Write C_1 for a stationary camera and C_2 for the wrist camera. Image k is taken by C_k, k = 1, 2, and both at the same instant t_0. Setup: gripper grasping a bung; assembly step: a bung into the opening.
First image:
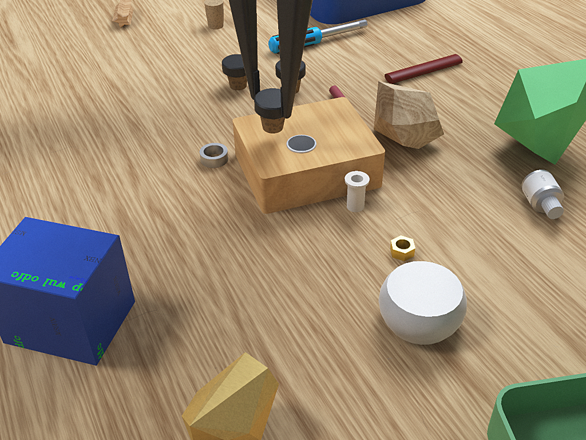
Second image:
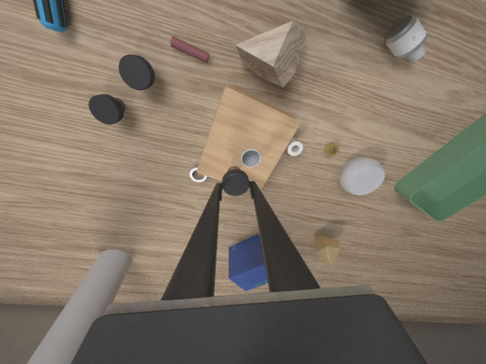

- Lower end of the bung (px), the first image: (272, 127)
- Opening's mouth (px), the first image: (301, 143)
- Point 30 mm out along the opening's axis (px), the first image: (301, 110)
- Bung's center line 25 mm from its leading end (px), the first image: (272, 100)
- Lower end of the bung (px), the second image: (234, 172)
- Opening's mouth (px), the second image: (251, 158)
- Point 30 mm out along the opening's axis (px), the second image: (254, 171)
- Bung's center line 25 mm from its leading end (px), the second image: (235, 184)
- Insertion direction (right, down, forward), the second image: [-0.06, -0.55, 0.83]
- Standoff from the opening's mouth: 10.3 mm
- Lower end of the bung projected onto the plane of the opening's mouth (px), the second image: (233, 167)
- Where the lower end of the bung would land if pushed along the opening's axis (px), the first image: (273, 138)
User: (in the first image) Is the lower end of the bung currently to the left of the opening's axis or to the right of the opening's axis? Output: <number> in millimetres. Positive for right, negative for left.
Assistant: -22.2
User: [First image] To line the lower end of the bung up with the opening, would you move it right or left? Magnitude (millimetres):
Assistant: Right, 22.2 mm
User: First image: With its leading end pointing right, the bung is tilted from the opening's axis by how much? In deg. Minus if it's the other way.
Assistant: -2
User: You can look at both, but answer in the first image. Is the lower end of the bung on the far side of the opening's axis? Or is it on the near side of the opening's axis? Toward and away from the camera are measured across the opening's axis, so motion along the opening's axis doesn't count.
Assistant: Far side
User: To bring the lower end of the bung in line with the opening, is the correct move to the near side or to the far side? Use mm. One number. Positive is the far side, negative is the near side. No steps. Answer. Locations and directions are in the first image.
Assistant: -7.8
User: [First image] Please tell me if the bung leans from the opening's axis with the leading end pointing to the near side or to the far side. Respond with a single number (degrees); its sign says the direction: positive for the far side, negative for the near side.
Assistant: 2
